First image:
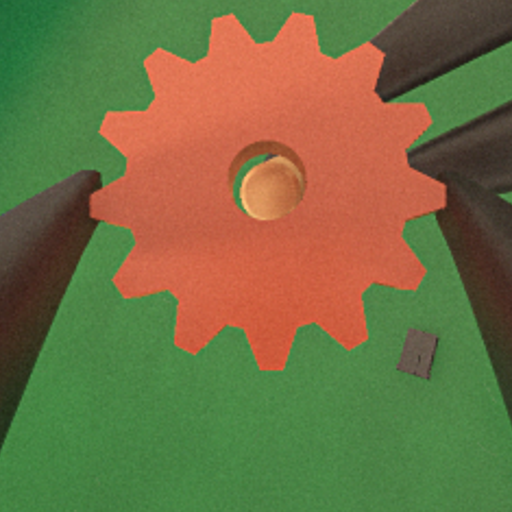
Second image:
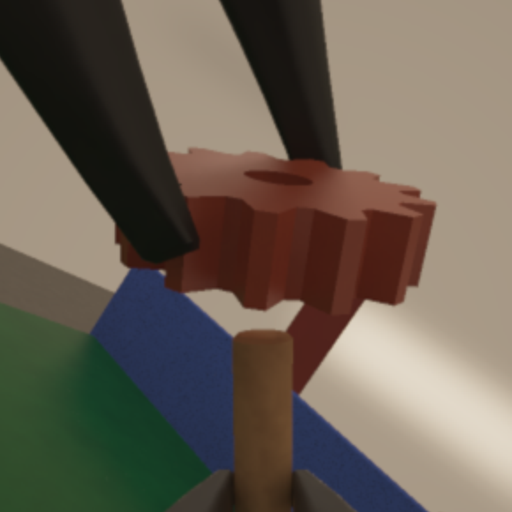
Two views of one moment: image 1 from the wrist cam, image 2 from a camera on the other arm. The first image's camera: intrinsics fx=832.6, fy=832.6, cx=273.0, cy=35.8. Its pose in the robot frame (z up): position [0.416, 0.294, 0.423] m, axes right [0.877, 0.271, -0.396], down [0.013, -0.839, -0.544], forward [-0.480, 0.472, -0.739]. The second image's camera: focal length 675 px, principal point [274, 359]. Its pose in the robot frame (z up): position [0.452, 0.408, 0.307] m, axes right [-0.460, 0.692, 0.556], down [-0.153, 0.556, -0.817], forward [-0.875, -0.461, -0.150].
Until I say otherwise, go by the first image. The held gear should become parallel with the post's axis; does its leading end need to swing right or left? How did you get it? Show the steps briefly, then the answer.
Leading end at [268, 189]
10 mm back along its center line: [267, 183]
If it were straight, that would be at [259, 196]
The difference has a component of 8.0 px right
At about 6.14 px/mm, that's 8.0 / 6.14 = 1.3 mm
Its back end leans asin(1.3 / 10) = 7° that way, so its leading end points left
Final answer: Right
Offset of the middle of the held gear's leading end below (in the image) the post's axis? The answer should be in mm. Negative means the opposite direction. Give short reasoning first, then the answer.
Leading end at [268, 189], post at [270, 193]
Gap along the axis ≈ 14.8 mm
Pushed straight on, it lands at [280, 181]
Its miss has a component of 12.1 px toward the top of the picture
Scale that way ≈ 5.32 px/mm
Offset = 12.1 / 5.32 = 2.3 mm
Final answer: -2.3
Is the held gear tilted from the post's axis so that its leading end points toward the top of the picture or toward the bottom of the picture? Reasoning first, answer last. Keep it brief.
Leading end at [268, 189]
10 mm back along its center line: [267, 183]
If it were straight, that would be at [259, 196]
The difference has a component of 12.9 px toward the top of the picture
At about 6.29 px/mm, that's 12.9 / 6.29 = 2.1 mm
Its back end leans asin(2.1 / 10) = 12° that way, so its leading end points toward the bottom of the picture
Final answer: Down
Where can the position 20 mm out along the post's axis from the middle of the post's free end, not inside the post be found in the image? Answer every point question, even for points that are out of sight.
[252, 206]
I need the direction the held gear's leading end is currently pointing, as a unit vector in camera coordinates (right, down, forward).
[0.01, 0.28, 0.96]
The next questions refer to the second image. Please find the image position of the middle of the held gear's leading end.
[268, 257]
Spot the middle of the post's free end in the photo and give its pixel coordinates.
[262, 333]
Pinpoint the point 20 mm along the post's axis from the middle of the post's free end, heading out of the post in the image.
[261, 228]
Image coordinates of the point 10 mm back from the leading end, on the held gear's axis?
[275, 203]
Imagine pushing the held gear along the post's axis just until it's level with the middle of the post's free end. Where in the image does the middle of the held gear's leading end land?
[268, 336]
